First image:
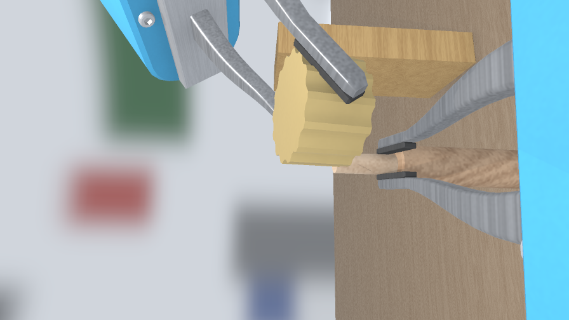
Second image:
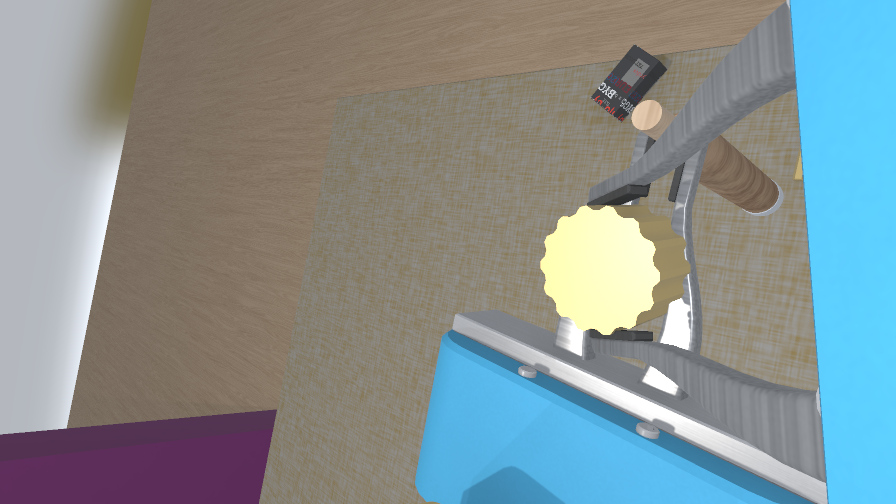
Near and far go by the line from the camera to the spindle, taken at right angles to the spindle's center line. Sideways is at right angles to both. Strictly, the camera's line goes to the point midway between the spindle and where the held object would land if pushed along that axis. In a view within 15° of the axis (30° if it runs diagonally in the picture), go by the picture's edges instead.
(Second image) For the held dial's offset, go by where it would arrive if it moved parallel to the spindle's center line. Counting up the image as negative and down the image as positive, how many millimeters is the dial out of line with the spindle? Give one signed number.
+30.2 mm

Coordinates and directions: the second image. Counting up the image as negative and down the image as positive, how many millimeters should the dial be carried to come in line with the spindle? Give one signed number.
-30.2 mm

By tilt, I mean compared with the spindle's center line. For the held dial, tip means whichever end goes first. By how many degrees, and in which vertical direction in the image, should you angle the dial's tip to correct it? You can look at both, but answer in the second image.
10° down

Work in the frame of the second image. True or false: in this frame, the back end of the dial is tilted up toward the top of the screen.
False

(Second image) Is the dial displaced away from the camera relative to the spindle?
No

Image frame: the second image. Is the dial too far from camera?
No
